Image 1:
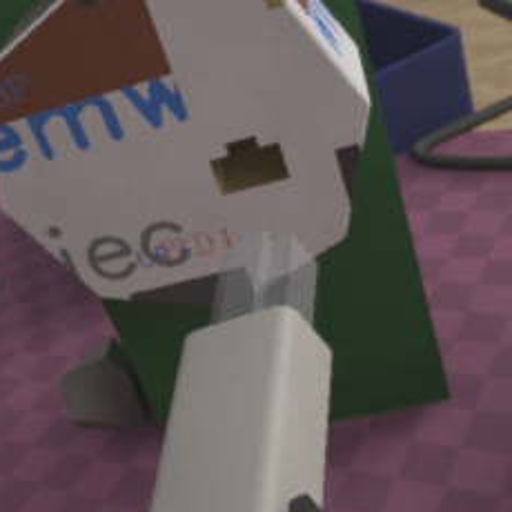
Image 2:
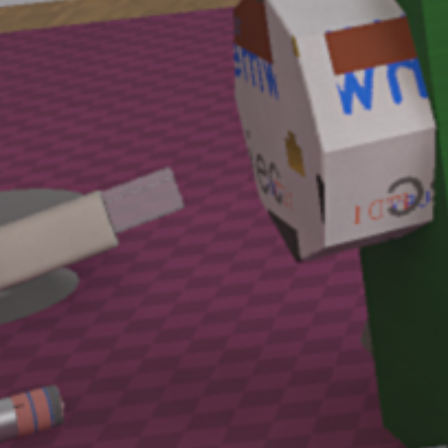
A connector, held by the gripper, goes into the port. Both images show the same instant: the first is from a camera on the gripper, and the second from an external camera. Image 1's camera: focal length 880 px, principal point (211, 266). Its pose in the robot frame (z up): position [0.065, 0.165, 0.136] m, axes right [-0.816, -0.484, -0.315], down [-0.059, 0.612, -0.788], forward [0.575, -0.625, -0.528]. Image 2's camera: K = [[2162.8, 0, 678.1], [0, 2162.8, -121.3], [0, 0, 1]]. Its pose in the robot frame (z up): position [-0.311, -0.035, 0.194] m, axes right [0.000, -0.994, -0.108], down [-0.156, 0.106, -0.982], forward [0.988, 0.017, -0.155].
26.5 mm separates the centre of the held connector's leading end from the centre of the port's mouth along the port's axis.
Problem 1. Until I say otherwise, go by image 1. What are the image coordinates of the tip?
(269, 259)

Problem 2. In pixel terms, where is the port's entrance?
(249, 169)

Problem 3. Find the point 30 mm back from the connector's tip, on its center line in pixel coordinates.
(244, 445)

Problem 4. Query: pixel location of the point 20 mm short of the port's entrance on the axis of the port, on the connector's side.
(248, 234)

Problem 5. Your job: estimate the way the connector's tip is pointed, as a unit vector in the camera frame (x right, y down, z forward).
[0.14, -0.73, 0.67]

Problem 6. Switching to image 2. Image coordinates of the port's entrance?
(294, 157)

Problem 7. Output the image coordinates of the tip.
(178, 191)

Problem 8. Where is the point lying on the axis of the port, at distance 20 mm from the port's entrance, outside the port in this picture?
(204, 178)

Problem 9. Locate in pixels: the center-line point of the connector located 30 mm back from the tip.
(38, 244)

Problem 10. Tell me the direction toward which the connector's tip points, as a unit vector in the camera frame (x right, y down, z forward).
[0.91, -0.32, 0.26]

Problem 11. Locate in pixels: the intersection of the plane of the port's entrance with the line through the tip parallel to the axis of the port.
(299, 163)

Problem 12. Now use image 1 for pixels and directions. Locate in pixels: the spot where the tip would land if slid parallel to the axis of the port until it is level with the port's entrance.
(268, 168)

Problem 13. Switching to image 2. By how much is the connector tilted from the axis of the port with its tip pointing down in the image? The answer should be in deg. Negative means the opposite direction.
-8

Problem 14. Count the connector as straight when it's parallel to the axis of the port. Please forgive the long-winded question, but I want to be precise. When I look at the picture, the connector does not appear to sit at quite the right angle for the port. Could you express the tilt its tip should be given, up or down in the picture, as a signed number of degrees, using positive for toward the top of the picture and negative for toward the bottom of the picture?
-8°

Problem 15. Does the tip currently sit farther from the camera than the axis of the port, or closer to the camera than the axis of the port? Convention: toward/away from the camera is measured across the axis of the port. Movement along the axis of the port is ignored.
Closer

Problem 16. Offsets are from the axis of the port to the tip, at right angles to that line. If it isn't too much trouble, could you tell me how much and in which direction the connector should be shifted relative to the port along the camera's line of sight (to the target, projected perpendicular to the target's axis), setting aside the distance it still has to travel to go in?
2.7 mm away from the camera

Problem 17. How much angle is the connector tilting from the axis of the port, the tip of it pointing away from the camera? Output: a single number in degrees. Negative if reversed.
-12

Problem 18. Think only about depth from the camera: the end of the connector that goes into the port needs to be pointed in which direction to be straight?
Away from the camera

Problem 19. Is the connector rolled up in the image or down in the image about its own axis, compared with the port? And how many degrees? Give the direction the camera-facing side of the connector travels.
Up, 14 degrees

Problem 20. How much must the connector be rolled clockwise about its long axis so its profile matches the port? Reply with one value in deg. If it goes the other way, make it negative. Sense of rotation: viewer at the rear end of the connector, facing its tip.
14
